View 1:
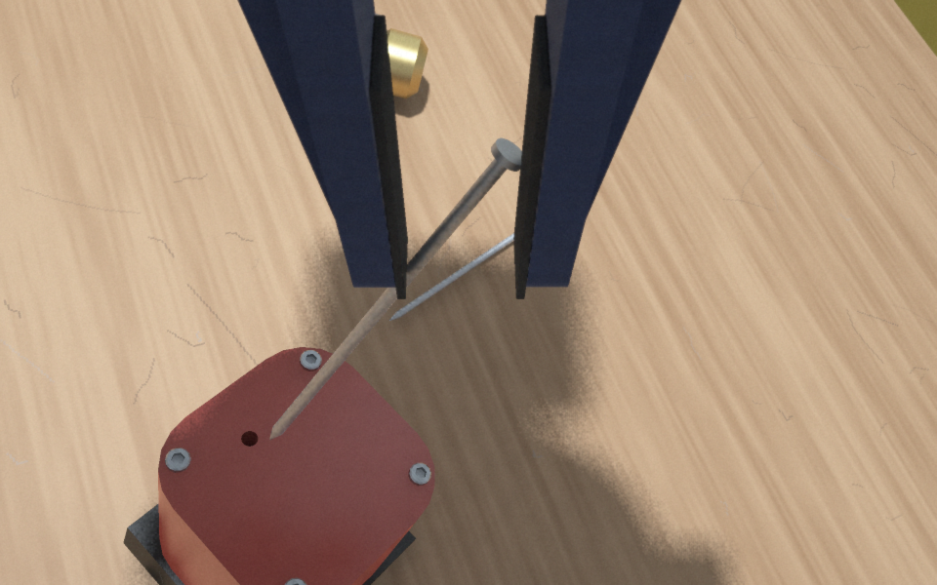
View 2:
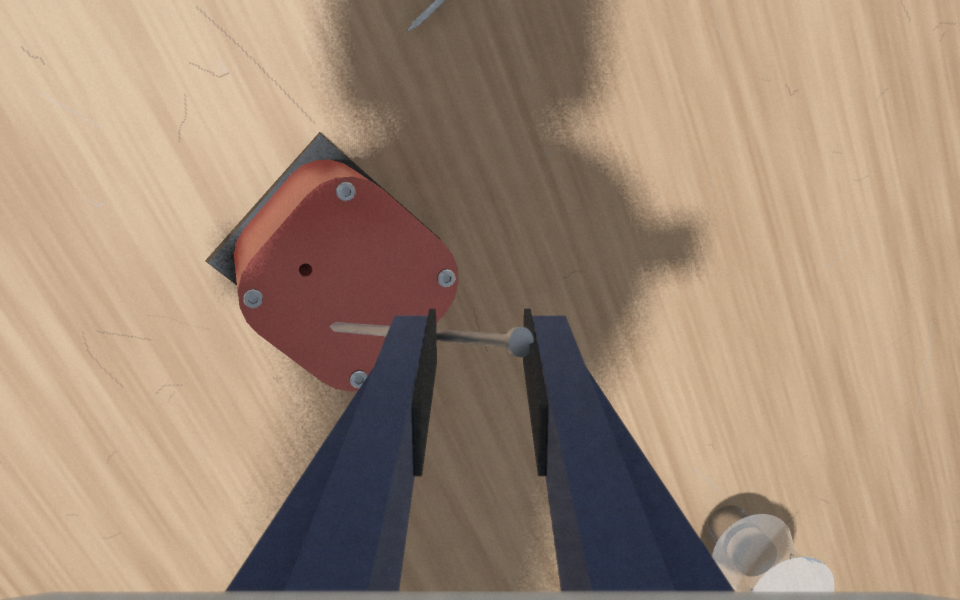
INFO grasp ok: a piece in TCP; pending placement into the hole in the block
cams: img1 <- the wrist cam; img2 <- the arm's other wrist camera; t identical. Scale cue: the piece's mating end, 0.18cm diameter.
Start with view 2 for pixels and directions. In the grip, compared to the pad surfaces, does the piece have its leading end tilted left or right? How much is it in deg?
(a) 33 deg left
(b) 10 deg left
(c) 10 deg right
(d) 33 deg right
a

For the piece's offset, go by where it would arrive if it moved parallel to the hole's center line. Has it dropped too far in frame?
Yes

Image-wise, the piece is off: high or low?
Low

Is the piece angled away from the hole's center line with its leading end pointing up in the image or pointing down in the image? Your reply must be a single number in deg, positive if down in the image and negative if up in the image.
+12

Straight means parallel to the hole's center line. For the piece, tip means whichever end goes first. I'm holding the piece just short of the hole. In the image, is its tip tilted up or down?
Down

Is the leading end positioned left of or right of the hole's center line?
Right

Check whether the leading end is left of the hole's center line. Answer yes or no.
No

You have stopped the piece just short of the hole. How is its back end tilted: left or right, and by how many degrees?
Right, 17°
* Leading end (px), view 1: [270, 439]
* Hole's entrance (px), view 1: [249, 438]
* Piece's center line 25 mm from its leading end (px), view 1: [348, 346]
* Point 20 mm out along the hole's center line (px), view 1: [260, 390]
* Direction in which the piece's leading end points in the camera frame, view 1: [-0.55, 0.60, 0.58]
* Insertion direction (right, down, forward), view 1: [-0.29, 0.51, 0.81]
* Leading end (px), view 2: [330, 326]
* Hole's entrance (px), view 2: [305, 270]
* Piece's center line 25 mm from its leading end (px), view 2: [390, 331]
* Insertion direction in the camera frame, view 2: [-0.28, -0.24, 0.93]
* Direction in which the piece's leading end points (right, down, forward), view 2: [-0.55, -0.01, 0.83]
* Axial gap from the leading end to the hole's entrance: 19.0 mm
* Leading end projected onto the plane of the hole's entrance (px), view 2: [319, 302]
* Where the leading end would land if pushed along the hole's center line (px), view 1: [259, 480]

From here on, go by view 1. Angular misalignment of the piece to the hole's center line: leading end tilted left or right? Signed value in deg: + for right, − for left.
-16

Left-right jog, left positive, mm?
3.2 mm

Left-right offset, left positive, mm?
-3.2 mm
